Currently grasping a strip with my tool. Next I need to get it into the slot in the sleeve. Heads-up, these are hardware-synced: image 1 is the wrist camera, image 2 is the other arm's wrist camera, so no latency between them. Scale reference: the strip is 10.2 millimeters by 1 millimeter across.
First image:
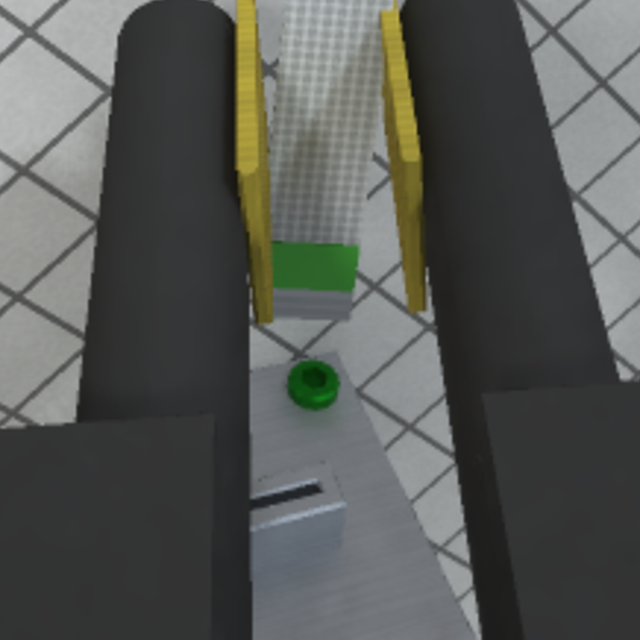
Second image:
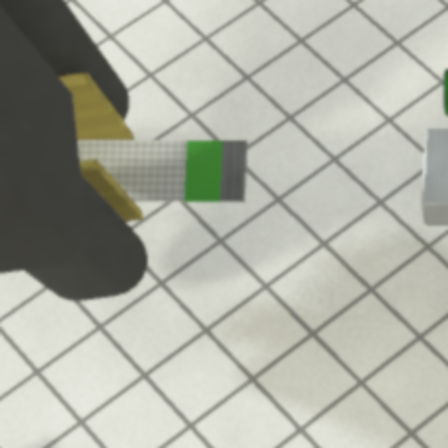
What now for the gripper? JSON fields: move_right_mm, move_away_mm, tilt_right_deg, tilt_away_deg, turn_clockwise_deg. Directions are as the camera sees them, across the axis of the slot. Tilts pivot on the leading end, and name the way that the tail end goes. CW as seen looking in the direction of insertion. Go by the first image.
{"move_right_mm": -0.5, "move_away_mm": 1.5, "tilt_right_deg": 0, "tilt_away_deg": -2, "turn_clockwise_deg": -18}
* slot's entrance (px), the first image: [276, 496]
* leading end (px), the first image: [300, 315]
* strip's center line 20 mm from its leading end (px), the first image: [319, 161]
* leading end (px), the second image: [245, 171]
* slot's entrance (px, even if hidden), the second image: [424, 176]
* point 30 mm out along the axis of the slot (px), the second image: [243, 175]
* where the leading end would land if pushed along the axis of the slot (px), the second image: [423, 172]
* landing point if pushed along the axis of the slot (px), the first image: [278, 508]
